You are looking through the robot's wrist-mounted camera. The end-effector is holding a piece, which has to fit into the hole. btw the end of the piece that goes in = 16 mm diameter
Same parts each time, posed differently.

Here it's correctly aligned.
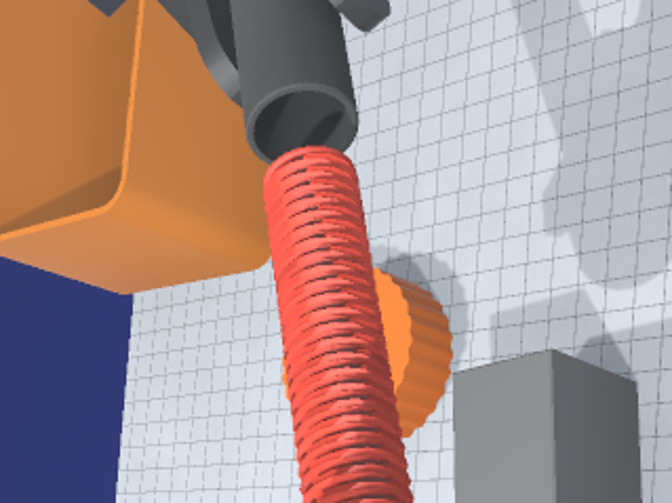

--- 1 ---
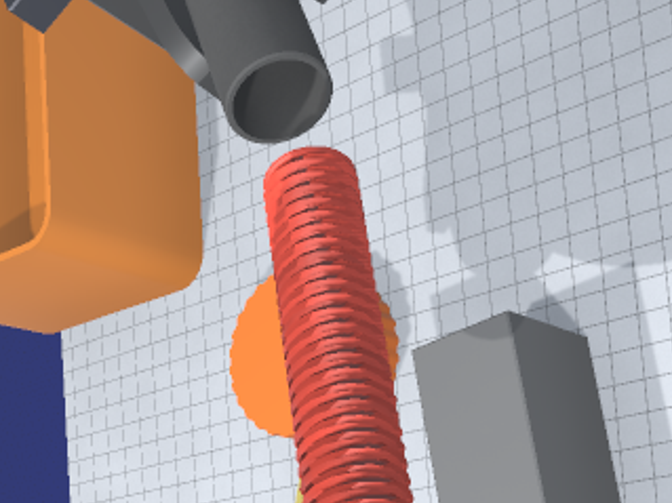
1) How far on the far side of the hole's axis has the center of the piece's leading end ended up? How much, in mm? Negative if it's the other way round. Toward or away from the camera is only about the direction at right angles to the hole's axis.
0.0
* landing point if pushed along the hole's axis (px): (279, 101)

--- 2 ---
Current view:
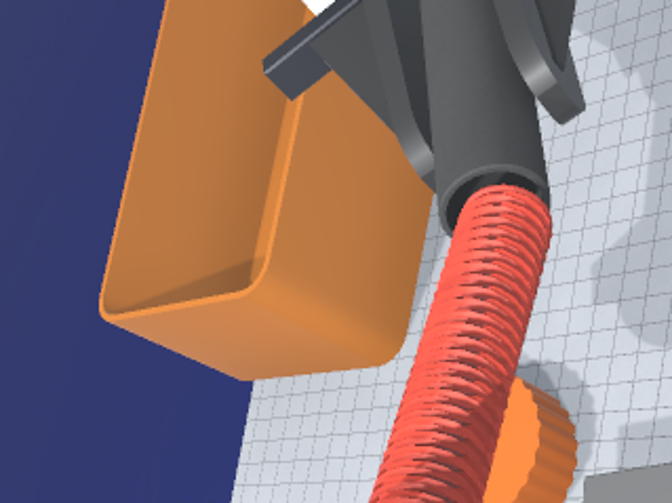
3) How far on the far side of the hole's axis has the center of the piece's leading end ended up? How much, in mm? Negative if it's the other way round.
-1.0
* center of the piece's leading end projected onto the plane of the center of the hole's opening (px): (505, 203)

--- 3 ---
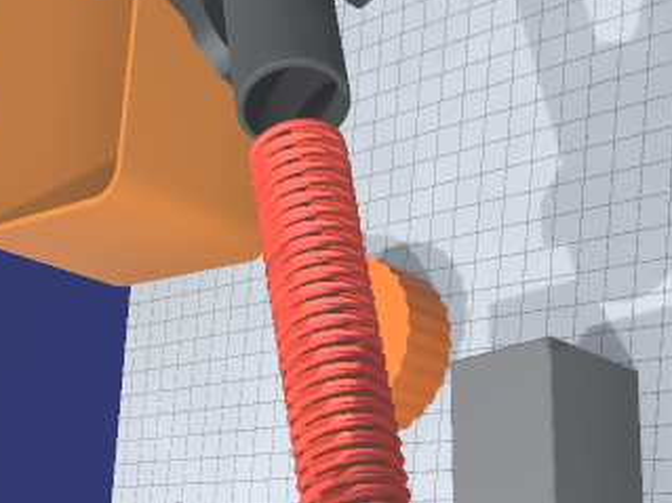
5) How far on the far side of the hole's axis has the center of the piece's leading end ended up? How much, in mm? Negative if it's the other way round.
-2.4
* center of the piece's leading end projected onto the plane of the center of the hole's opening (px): (289, 96)

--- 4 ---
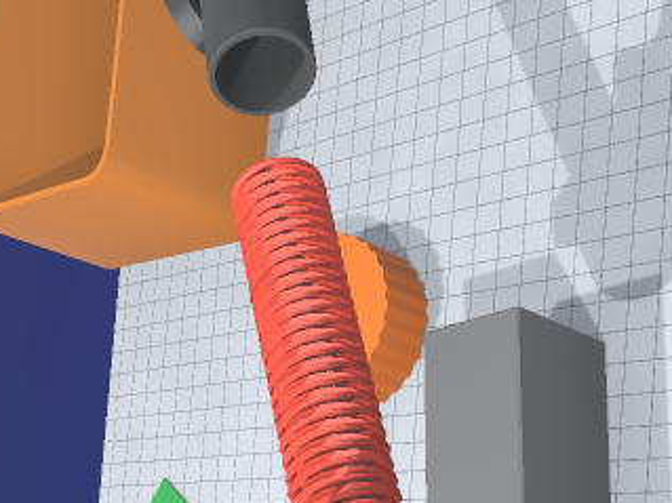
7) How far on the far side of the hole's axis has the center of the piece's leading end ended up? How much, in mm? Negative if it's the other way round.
-0.1
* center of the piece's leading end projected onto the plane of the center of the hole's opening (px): (262, 74)

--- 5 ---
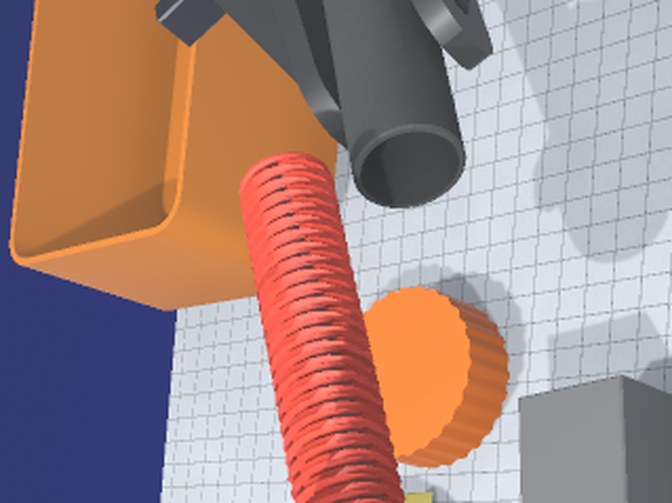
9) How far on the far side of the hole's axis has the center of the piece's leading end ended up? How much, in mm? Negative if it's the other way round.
-4.9
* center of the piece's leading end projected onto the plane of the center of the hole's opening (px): (283, 172)

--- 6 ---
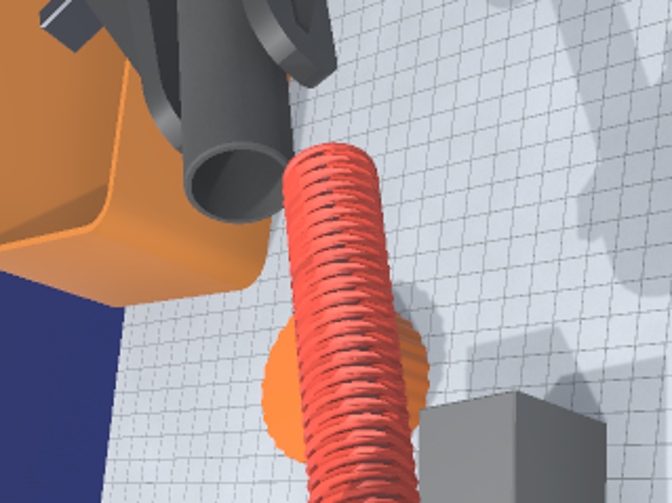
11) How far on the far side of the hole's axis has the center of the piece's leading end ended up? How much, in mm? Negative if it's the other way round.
-4.9
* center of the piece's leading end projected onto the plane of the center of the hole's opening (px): (327, 156)

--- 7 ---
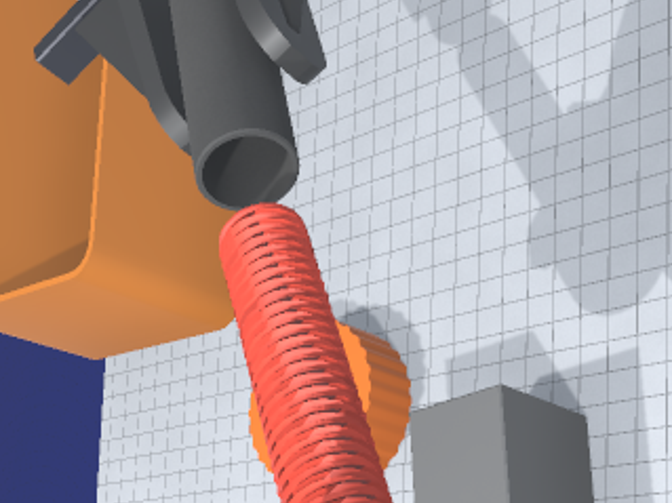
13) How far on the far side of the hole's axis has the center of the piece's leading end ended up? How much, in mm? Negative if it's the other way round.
-2.0
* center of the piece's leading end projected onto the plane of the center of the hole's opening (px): (249, 163)
